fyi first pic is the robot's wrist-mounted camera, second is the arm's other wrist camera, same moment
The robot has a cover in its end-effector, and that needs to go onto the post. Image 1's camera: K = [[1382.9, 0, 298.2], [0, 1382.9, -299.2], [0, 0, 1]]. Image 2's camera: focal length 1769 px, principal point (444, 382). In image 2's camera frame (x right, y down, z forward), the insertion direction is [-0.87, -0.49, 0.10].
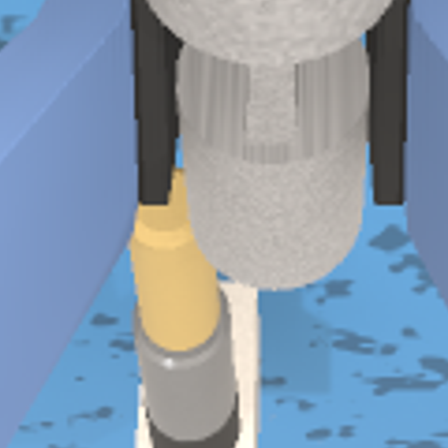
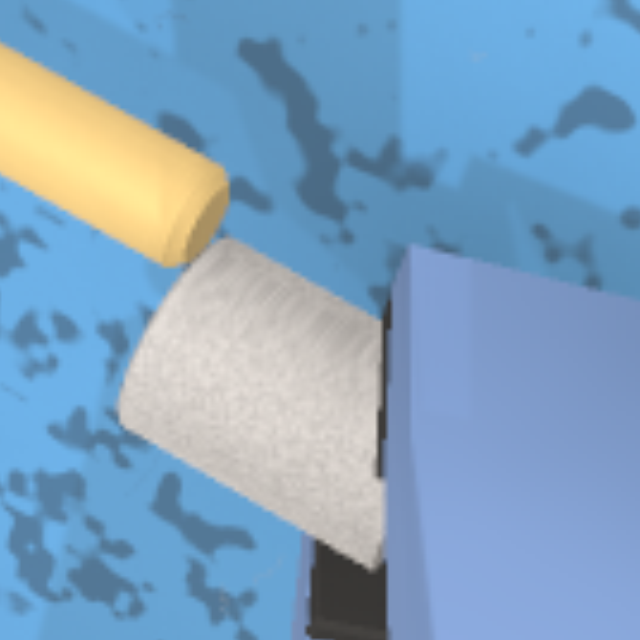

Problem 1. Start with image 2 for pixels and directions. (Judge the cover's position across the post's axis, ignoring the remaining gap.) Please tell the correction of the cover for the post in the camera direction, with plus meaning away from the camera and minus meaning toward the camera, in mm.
-6.5 mm
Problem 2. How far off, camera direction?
6.5 mm too far from the camera.
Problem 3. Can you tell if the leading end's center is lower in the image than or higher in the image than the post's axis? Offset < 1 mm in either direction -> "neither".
Lower
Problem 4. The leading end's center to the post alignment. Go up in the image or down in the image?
Up
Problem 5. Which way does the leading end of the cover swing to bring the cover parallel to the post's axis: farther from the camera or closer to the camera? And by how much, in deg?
0°
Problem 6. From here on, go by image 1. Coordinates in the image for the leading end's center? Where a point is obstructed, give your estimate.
(275, 206)
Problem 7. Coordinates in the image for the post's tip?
(166, 200)
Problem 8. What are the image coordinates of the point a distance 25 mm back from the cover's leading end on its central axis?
(272, 45)
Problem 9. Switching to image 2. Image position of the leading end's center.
(176, 330)
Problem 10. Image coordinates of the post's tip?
(207, 224)
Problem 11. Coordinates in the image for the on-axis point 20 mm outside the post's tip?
(459, 366)
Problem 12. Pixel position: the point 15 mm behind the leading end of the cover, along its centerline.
(354, 432)
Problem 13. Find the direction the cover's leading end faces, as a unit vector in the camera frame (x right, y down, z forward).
[-0.87, -0.49, 0.10]
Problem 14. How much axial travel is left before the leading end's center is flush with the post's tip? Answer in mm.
0.1 mm
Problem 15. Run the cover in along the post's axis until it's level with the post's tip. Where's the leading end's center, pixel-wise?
(174, 329)
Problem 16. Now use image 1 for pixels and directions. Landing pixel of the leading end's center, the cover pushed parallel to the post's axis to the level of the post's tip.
(276, 207)
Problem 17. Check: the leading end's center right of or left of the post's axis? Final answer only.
Right
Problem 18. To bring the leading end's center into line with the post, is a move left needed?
Yes
